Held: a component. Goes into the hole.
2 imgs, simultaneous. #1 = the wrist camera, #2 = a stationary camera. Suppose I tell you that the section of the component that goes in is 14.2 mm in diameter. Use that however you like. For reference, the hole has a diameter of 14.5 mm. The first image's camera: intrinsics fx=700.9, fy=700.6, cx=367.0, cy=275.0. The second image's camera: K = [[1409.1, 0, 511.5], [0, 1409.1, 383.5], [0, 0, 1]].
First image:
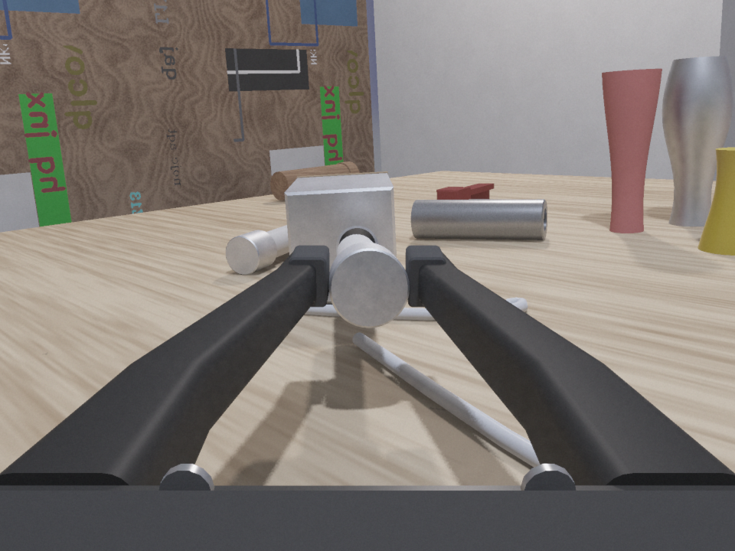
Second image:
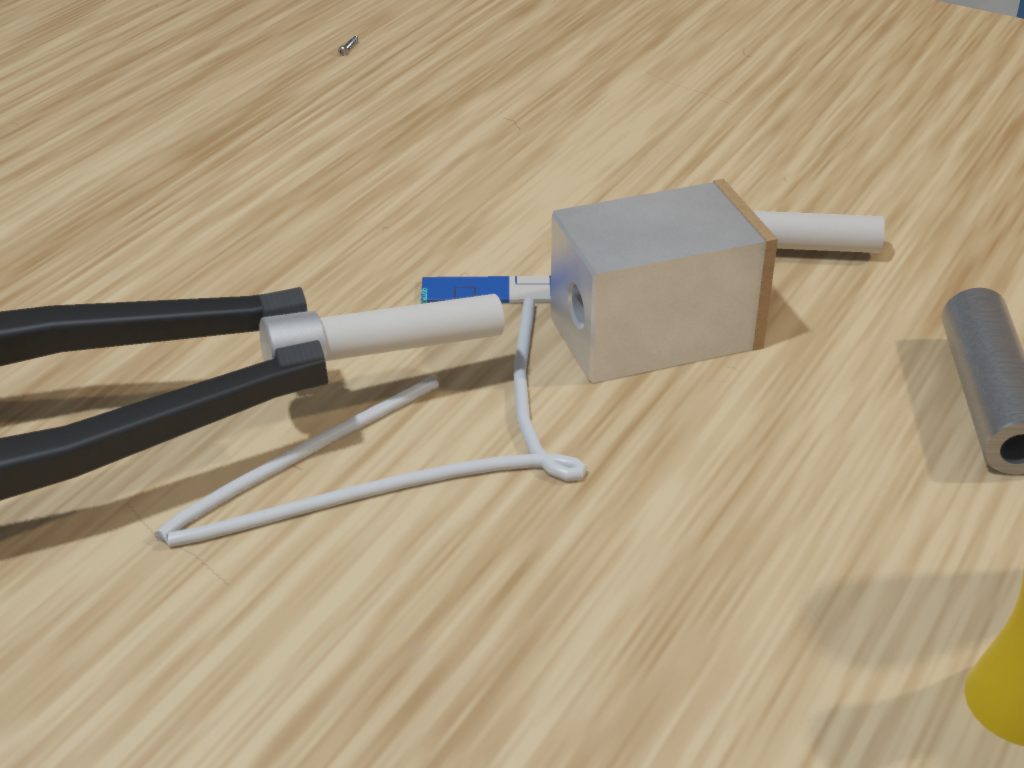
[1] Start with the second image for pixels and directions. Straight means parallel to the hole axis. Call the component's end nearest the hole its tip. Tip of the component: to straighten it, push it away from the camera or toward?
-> Toward
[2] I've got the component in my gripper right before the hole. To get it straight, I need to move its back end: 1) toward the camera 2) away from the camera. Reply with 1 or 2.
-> 2
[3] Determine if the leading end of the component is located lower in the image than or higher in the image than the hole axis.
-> higher
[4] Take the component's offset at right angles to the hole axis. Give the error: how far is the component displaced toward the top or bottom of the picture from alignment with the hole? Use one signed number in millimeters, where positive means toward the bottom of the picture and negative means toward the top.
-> -2.2 mm
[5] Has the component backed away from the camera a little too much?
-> No
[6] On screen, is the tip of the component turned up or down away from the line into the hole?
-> down
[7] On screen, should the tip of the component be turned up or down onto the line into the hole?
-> up
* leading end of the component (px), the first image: (356, 254)
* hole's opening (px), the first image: (357, 246)
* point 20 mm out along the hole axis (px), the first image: (357, 257)
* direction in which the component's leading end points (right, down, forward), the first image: [-0.05, -0.13, 0.99]
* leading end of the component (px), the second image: (496, 314)
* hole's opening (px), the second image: (576, 305)
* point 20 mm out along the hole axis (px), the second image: (521, 316)
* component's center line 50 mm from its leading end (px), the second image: (353, 335)
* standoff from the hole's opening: 28.7 mm
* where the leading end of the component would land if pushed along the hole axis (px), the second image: (576, 299)
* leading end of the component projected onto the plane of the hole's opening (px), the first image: (356, 239)
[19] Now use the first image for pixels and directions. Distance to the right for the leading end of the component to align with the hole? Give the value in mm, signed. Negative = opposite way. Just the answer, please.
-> +0.2
